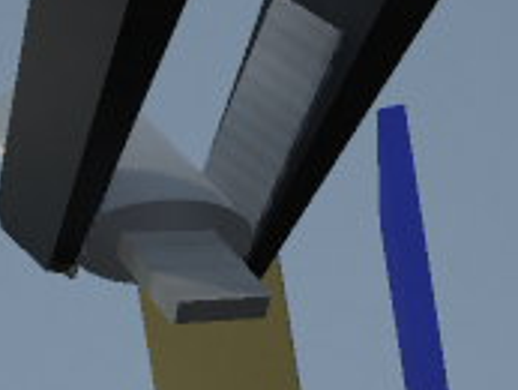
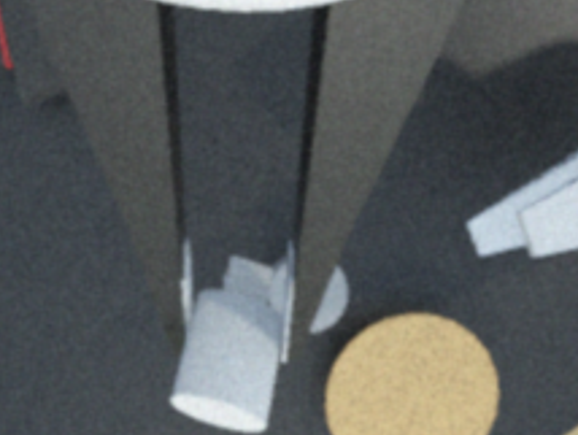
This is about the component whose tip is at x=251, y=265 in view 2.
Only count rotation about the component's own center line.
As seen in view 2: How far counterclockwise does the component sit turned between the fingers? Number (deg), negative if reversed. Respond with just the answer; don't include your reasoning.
-15.8

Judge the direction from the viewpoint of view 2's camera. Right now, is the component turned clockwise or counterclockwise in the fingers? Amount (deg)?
clockwise, 15.8 deg

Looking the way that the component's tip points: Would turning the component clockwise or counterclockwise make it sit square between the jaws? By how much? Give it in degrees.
counterclockwise, 15.8 deg

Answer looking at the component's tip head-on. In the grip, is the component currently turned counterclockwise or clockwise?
counterclockwise

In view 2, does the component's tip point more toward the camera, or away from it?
away
